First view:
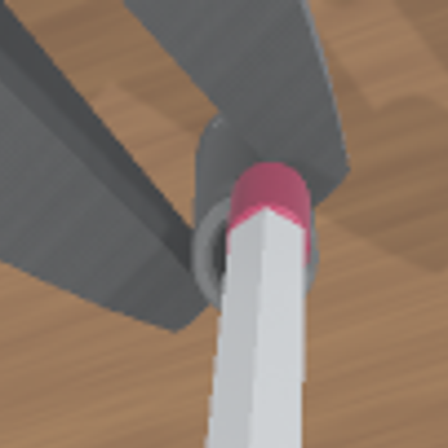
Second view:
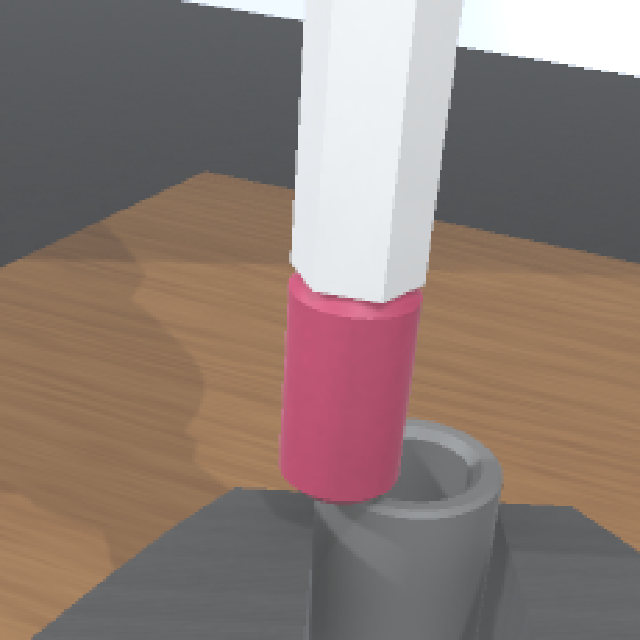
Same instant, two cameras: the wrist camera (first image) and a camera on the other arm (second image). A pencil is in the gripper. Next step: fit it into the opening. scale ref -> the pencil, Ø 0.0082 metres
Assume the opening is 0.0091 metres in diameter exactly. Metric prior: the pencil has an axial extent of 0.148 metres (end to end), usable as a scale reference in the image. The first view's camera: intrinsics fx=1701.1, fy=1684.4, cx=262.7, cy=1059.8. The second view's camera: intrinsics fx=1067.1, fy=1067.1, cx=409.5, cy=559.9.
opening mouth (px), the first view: (255, 260)
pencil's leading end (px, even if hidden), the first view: (270, 201)
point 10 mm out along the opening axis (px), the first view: (256, 294)
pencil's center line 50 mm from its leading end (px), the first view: (258, 402)
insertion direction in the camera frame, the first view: [-0.02, -0.70, 0.72]
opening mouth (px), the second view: (410, 461)
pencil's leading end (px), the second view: (338, 479)
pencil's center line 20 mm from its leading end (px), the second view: (365, 187)
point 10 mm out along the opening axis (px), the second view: (424, 331)
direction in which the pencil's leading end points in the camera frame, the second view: [-0.12, 0.78, 0.61]
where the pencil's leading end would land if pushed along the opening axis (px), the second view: (337, 482)
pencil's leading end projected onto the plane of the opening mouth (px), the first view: (270, 200)
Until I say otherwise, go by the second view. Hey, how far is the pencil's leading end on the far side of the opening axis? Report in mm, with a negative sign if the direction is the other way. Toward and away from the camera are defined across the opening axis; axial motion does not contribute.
-3.6
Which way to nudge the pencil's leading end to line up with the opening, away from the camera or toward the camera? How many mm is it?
away, 3.6 mm
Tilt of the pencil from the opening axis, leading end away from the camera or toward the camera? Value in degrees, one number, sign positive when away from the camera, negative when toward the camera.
1.4
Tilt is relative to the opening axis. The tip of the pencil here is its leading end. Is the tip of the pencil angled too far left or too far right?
Too far left
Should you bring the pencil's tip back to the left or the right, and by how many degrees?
The right, 1.8°
